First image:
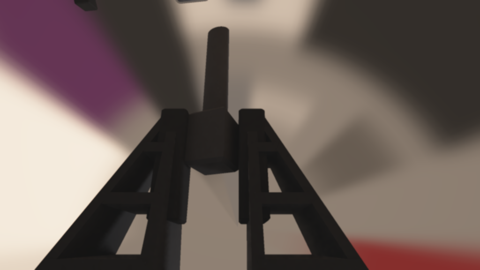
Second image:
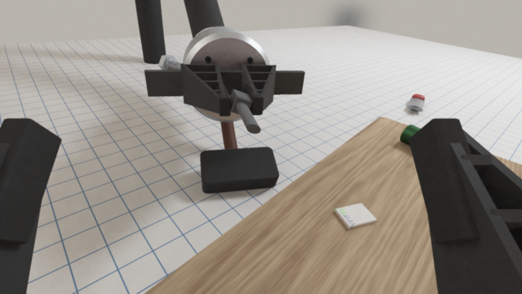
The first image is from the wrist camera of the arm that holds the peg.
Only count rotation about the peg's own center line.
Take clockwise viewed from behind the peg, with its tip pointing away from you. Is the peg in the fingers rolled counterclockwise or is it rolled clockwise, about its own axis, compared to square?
counterclockwise

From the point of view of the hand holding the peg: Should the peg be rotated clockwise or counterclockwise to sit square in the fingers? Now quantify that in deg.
21 degrees clockwise

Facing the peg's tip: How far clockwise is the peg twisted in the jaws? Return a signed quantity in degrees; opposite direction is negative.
21

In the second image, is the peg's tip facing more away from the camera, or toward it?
toward

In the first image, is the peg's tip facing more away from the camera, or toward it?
away
